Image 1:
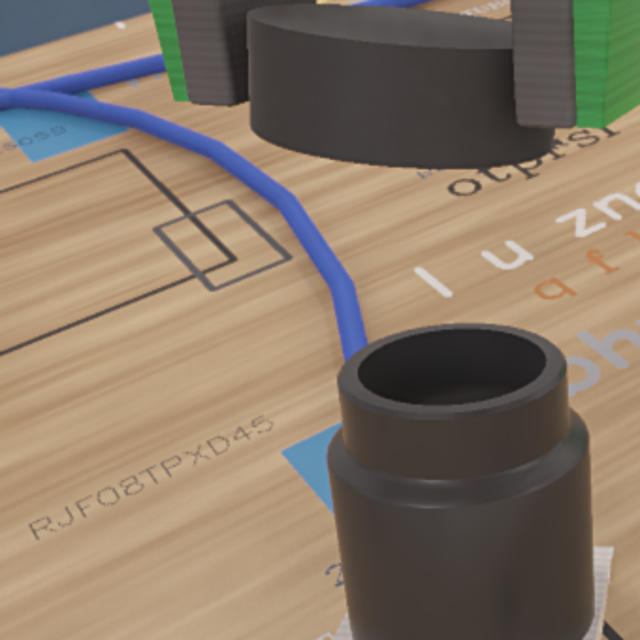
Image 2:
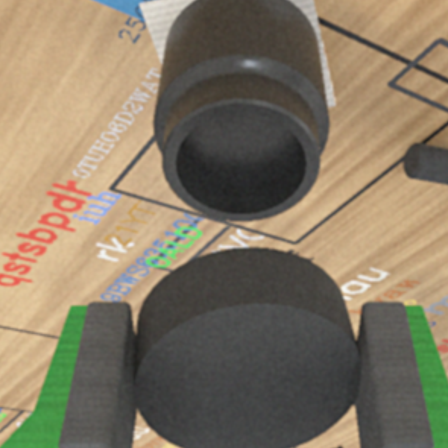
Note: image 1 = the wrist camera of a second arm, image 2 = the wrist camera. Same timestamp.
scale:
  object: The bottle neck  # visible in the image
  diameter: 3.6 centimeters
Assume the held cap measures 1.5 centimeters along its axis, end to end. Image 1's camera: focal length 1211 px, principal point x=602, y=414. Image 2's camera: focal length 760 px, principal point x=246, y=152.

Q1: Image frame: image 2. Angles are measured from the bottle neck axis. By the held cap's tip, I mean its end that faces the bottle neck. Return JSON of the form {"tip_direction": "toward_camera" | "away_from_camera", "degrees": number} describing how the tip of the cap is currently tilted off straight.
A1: {"tip_direction": "away_from_camera", "degrees": 5}
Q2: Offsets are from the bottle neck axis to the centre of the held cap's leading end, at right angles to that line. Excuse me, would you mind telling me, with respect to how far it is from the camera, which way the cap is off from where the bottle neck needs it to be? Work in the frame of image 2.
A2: Too far from the camera
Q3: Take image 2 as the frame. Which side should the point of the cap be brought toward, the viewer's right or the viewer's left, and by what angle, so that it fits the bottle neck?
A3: The viewer's right, 5°
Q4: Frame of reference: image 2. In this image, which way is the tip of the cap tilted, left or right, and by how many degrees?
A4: Left, 5 degrees
